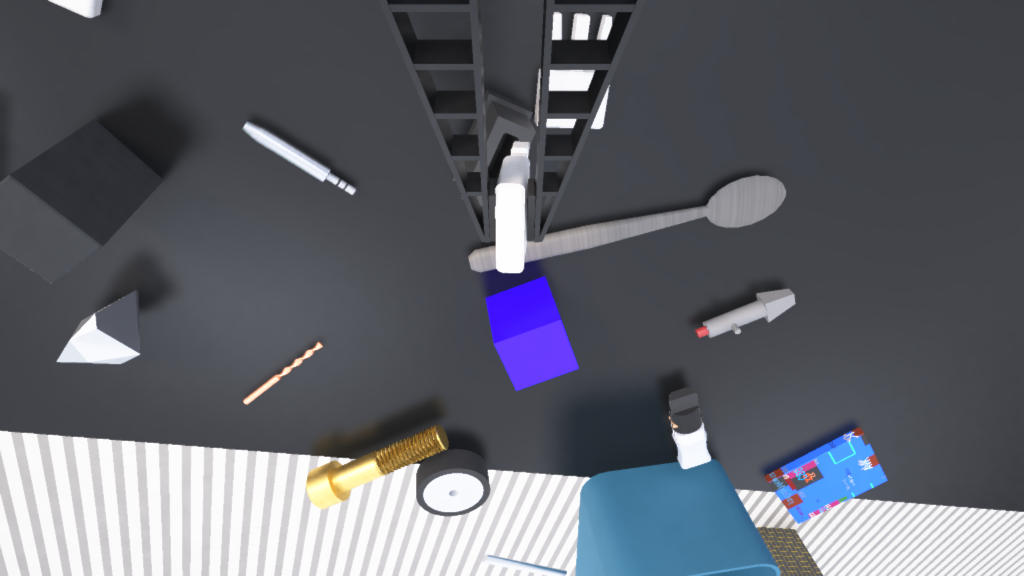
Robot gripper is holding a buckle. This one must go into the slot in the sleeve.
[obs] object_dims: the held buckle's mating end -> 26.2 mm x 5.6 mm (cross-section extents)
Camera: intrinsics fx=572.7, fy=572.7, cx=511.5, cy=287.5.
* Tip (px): [521, 173]
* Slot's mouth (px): [497, 166]
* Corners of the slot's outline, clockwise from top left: [504, 131], [520, 138], [492, 198], [476, 192]
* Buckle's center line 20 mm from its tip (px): [516, 196]
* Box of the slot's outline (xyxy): [476, 131, 520, 198]
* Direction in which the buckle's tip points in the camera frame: [0.09, -0.56, 0.83]
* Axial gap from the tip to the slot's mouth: 25.3 mm
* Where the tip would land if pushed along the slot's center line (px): [511, 149]
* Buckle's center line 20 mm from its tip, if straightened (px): [530, 195]
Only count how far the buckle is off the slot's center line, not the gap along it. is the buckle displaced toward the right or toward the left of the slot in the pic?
toward the right
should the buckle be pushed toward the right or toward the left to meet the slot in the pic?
toward the left
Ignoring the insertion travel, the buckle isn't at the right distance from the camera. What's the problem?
It's too close to the camera.
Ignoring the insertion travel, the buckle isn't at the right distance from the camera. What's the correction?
Move it farther from the camera.
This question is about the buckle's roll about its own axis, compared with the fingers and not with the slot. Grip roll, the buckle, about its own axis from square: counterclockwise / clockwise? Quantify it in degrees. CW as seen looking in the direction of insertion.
0°
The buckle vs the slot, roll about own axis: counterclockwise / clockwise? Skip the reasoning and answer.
Counterclockwise
